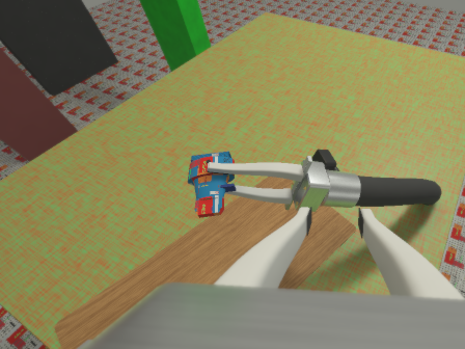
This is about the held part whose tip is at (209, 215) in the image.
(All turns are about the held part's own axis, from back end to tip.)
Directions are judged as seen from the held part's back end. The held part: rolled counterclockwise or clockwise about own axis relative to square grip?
Clockwise
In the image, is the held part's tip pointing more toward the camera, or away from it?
Toward
